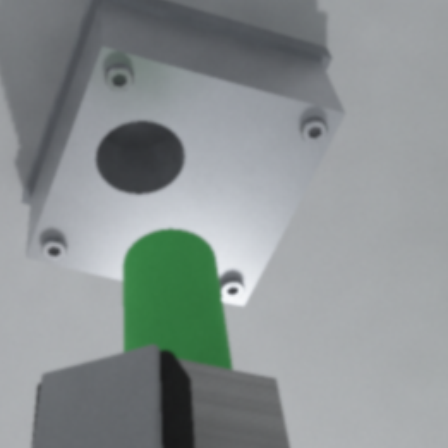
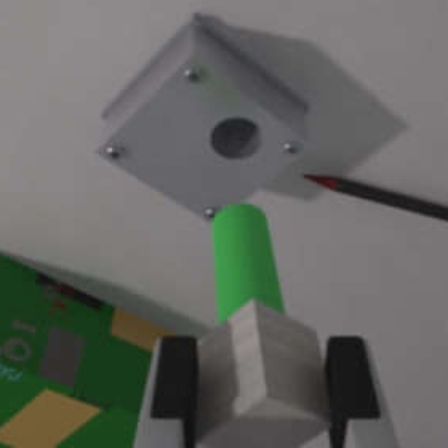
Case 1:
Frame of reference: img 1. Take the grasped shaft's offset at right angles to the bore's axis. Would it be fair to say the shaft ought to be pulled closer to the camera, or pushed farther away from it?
pushed

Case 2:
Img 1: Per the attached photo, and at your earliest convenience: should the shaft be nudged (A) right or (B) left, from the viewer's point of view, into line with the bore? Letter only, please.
B

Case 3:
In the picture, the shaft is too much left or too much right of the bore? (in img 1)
Too much right

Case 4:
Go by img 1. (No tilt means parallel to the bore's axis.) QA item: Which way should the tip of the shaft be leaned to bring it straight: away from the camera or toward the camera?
The tip should be leaned 3° toward the camera.
